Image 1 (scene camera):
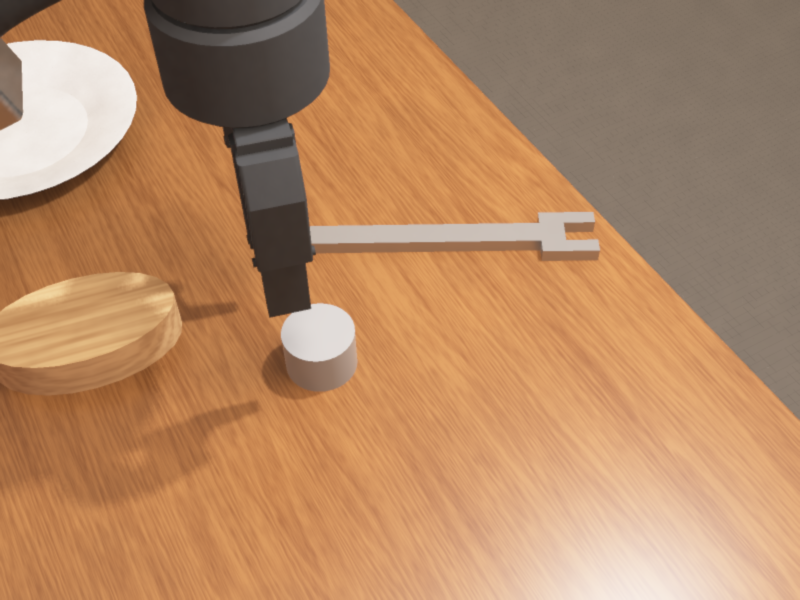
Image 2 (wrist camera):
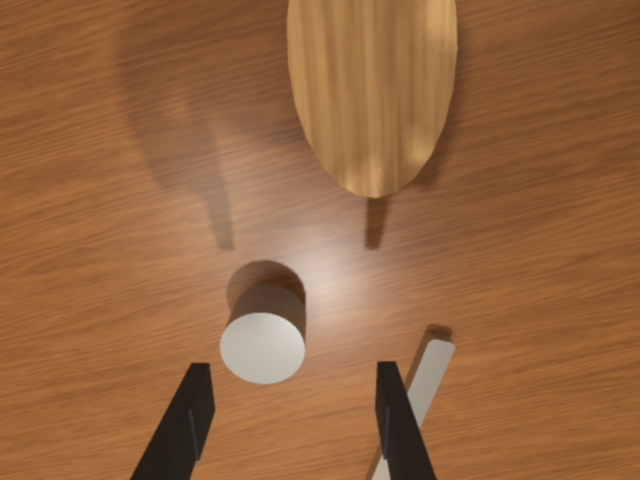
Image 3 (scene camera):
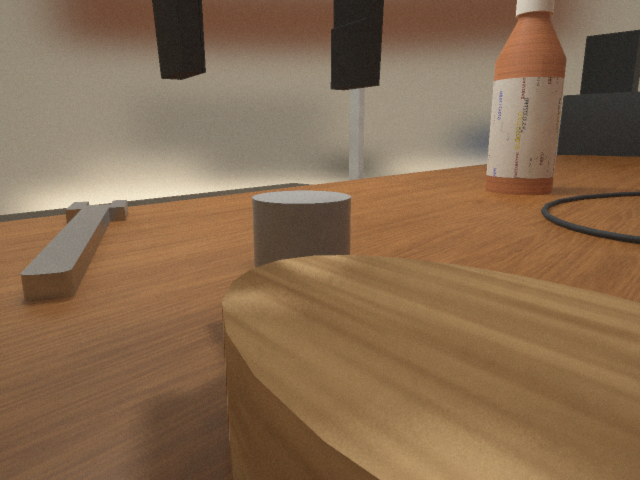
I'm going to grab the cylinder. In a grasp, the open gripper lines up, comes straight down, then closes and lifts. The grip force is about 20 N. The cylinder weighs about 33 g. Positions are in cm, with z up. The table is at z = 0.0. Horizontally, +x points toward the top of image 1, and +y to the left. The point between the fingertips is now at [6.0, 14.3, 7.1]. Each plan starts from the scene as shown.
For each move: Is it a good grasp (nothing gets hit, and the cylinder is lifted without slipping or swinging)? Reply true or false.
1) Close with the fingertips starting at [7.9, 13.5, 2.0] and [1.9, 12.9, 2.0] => true
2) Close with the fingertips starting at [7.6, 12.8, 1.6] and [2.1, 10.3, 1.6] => true
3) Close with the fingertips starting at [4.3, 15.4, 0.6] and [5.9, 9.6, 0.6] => true
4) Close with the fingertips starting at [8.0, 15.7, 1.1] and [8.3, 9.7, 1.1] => false
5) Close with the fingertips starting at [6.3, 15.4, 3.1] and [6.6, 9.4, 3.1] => false
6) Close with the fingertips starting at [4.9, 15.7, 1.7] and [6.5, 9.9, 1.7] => true
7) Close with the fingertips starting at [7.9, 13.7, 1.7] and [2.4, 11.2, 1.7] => true
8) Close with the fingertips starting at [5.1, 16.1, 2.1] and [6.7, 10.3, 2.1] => true
